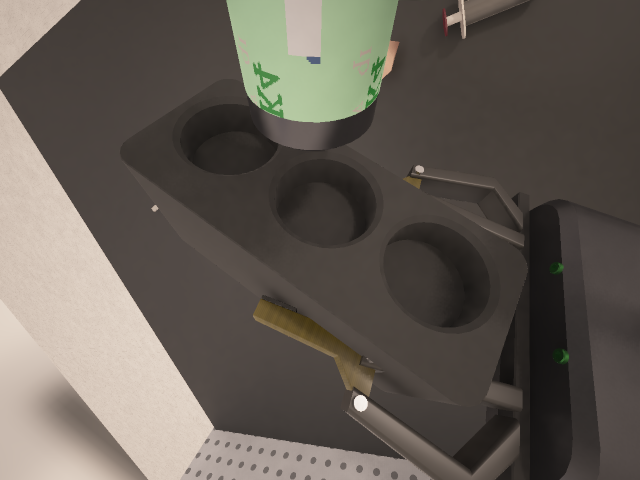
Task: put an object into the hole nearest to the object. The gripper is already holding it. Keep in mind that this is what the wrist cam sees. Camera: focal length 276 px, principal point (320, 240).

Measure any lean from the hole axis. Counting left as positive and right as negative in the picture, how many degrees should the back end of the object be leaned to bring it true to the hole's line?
-6°

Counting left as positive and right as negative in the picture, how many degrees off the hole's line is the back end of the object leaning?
6°

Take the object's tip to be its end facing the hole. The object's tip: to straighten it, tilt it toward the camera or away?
Away, by 5°.

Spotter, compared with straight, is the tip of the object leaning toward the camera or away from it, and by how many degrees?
Toward the camera, 5°

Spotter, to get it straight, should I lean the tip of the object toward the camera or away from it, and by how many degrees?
Away from the camera, 5°

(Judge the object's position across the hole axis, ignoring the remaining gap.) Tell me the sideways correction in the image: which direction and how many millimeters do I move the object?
Right, 9 mm

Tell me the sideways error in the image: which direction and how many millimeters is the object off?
Left, 9 mm

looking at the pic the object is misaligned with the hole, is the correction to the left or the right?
to the right

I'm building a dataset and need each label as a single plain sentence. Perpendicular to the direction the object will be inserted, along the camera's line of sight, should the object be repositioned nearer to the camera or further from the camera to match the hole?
It should be repositioned nearer to the camera.
